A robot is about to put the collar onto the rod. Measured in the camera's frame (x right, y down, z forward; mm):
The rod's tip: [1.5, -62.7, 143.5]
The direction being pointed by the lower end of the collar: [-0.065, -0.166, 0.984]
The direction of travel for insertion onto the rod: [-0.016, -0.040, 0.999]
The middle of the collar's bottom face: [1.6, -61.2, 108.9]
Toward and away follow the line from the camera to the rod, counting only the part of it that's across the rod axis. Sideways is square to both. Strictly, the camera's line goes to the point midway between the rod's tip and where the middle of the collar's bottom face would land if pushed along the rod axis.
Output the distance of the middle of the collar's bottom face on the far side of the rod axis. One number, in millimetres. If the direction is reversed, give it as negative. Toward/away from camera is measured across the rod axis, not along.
-0.2

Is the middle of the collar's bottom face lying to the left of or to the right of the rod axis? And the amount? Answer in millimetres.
0.4 mm left

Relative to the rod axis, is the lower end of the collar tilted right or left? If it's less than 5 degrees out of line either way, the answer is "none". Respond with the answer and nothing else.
none

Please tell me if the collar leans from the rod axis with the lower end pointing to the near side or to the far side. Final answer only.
far side
